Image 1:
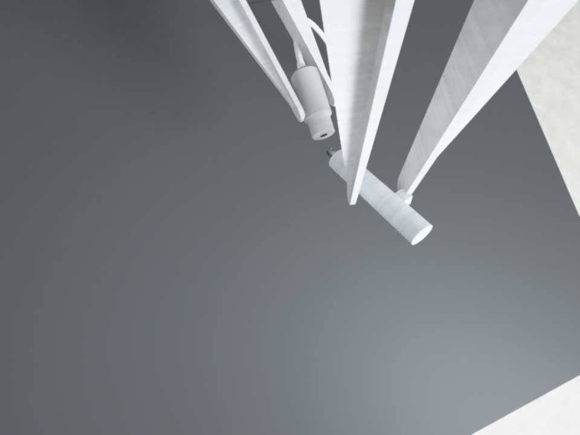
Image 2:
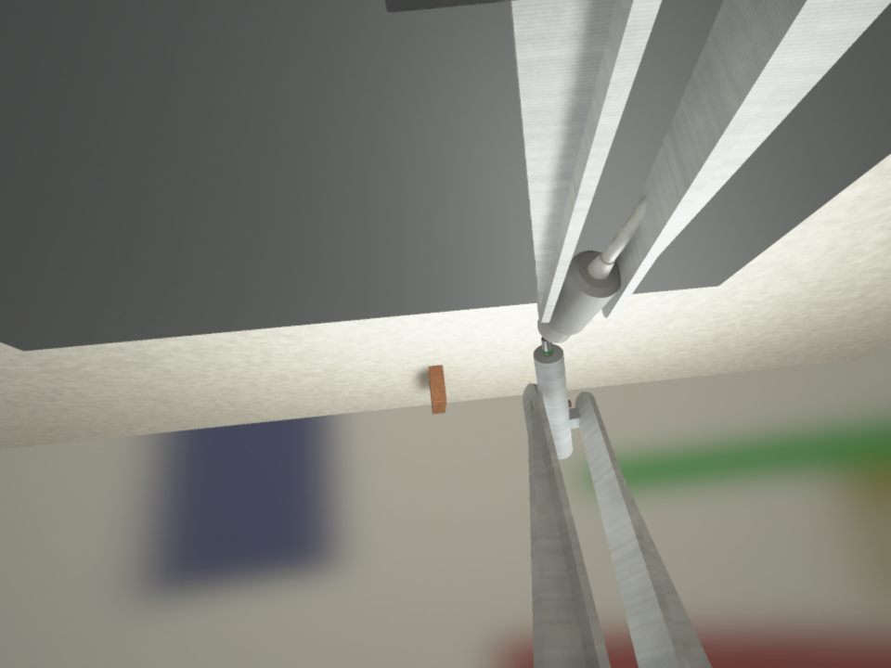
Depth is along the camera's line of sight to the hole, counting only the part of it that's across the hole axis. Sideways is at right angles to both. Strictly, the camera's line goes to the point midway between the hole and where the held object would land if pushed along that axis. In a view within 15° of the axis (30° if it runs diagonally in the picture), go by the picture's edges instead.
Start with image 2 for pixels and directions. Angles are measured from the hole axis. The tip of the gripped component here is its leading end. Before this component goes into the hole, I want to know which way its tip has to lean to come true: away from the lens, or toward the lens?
Toward the lens
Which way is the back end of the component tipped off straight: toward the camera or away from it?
The back end is tipped toward the camera.
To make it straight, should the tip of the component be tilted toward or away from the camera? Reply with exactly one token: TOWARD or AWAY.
TOWARD
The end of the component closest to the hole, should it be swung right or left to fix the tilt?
It should be swung right.
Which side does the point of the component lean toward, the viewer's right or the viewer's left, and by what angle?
The viewer's left, 31.8°
